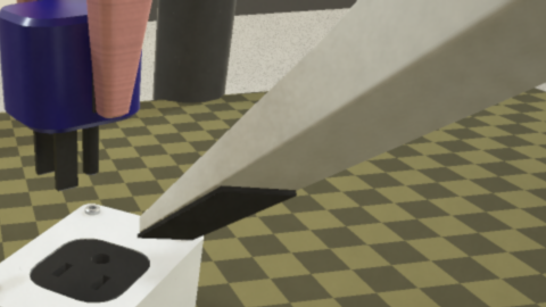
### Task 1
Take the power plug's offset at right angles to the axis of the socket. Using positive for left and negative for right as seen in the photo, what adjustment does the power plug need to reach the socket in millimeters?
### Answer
-4.7 mm
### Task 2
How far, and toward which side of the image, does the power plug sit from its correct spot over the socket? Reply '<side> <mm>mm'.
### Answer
left 4.7mm
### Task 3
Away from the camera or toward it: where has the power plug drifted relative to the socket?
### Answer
Away from it
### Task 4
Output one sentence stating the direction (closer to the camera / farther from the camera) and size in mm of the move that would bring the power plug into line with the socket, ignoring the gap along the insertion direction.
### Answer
Move it 13.1 mm closer to the camera.
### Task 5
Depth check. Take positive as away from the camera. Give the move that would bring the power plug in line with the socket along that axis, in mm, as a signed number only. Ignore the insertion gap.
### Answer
-13.1
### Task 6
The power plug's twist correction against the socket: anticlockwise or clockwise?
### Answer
The twist correction is anticlockwise.
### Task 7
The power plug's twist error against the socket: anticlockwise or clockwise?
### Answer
The twist error is clockwise.
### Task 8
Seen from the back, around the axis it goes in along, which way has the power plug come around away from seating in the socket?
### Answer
Clockwise
